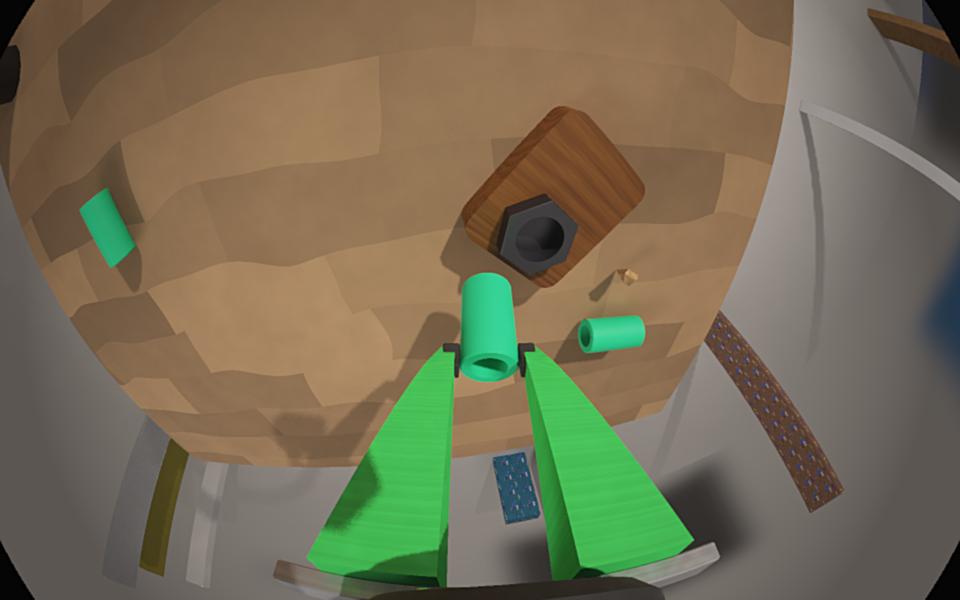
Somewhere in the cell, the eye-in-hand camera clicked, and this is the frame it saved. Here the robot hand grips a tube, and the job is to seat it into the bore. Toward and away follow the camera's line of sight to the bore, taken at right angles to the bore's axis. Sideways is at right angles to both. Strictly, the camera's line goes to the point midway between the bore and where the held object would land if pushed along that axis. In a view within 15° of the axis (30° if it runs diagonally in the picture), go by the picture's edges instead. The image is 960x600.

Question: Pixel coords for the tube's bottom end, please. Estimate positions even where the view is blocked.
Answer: (486, 291)

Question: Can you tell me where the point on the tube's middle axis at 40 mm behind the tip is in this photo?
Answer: (488, 351)

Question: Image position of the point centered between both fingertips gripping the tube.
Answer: (488, 349)

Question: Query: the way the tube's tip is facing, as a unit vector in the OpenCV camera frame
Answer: [-0.01, -0.72, 0.69]

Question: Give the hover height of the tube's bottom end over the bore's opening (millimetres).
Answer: 2.8 mm

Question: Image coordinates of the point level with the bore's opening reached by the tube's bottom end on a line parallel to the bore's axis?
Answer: (485, 288)

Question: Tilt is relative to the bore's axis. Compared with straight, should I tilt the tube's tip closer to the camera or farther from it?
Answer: Farther from the camera.

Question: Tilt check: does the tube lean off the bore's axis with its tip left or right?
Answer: Right

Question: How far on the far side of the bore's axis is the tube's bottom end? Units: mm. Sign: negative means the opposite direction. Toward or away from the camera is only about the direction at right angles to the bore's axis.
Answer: +14.8

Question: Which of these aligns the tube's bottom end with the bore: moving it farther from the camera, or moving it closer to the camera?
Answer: Closer
